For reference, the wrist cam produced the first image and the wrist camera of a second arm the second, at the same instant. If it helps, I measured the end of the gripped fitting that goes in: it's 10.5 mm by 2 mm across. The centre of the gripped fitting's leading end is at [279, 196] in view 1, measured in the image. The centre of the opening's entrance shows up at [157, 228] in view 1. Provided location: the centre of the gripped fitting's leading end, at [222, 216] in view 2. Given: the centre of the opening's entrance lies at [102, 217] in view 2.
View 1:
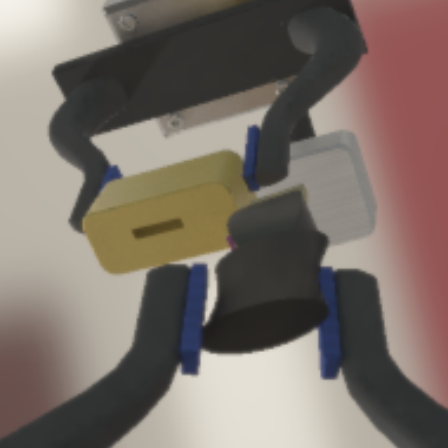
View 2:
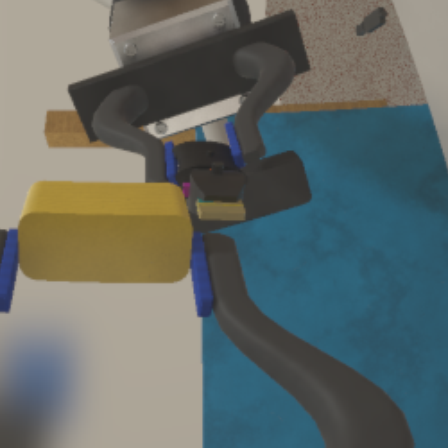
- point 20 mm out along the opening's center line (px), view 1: [132, 280]
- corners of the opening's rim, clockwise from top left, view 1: [131, 229], [180, 217], [184, 227], [135, 239]
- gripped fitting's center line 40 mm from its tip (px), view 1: [263, 316]
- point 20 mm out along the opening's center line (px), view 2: [103, 181]
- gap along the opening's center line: 6.1 mm
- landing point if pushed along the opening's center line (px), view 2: [227, 228]
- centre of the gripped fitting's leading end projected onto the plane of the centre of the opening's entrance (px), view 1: [282, 182]
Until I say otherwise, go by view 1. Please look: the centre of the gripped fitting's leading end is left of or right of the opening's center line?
right
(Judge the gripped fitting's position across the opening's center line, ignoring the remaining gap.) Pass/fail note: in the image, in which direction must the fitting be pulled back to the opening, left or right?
Left
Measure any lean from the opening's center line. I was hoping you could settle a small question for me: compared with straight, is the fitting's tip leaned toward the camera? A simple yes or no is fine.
No
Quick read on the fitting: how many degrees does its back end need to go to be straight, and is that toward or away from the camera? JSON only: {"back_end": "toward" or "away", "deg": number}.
{"back_end": "away", "deg": 2}
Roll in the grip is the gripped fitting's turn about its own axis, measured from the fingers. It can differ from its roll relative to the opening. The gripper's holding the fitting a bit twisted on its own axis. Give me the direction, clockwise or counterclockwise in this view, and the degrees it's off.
Counterclockwise, 24°
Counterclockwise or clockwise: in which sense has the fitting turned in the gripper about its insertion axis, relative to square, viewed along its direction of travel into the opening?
Counterclockwise
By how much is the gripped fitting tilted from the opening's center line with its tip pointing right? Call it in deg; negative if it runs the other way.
-2
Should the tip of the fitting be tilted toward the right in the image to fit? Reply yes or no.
yes
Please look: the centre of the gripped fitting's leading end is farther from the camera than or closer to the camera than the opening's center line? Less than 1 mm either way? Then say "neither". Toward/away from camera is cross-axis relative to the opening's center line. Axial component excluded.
closer
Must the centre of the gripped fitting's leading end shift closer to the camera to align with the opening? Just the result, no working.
no
